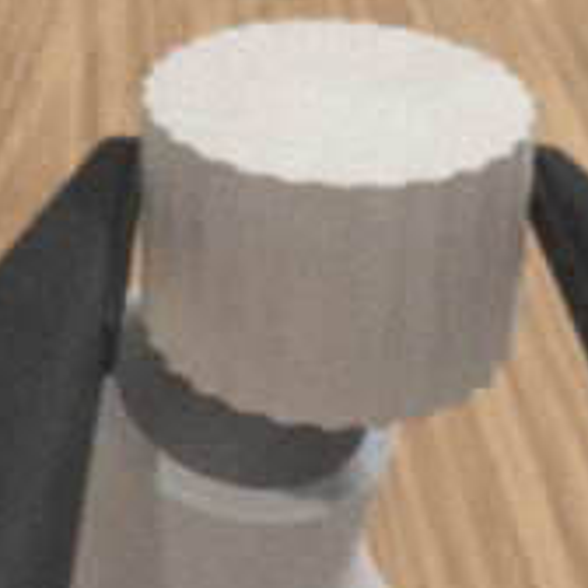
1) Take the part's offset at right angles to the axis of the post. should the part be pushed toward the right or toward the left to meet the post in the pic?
toward the left
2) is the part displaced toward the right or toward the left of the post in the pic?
toward the right
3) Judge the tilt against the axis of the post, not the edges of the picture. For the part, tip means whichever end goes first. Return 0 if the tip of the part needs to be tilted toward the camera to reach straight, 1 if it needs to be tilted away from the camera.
1
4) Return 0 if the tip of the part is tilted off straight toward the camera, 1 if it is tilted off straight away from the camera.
0
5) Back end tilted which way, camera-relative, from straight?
Away from the camera.
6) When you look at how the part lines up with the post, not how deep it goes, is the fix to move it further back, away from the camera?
No
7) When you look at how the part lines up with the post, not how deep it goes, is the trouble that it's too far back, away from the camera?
Yes
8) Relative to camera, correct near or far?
Near
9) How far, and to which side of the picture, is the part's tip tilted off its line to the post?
13° to the right
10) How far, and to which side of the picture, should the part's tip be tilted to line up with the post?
13° to the left
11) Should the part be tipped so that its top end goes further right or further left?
right
